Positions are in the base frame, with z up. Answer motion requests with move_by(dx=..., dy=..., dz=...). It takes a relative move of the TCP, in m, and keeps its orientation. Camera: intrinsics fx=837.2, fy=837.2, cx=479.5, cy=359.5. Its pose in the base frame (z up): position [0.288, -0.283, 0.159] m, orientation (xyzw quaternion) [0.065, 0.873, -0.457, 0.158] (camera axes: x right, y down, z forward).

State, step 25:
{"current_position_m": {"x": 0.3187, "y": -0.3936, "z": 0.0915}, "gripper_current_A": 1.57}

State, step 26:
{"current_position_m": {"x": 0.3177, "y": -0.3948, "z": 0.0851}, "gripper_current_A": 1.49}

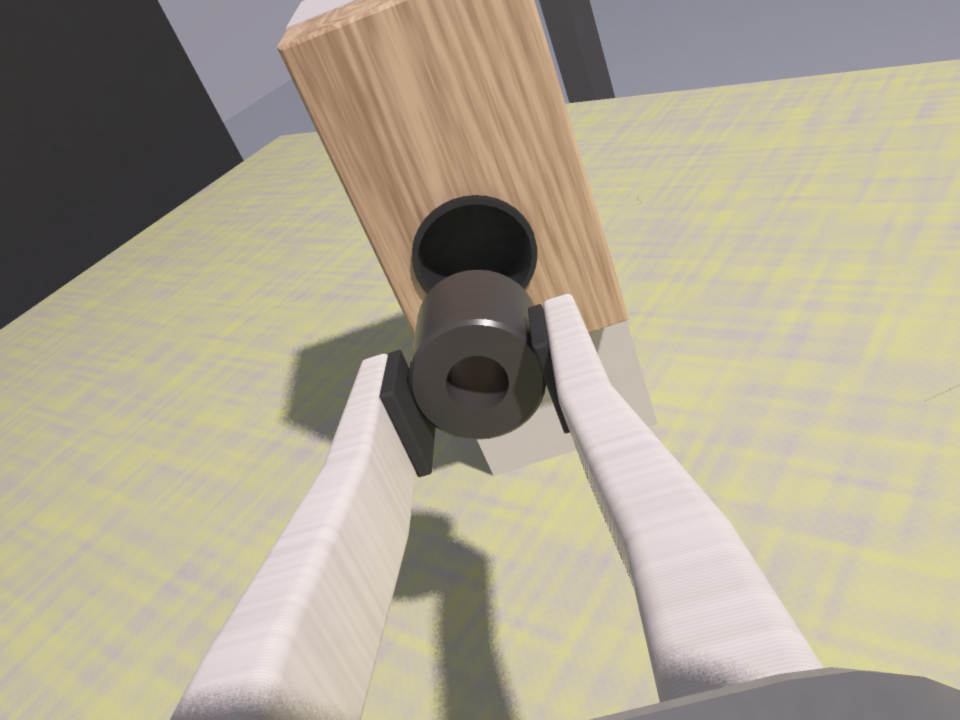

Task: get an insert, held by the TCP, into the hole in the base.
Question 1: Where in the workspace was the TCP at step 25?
{"x": 0.3187, "y": -0.3936, "z": 0.0915}
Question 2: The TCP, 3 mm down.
move_by(dx=0.0000, dy=0.0000, dz=-0.0030)
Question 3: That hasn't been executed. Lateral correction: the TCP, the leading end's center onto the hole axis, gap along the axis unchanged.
move_by(dx=0.0000, dy=0.0000, dz=-0.0064)
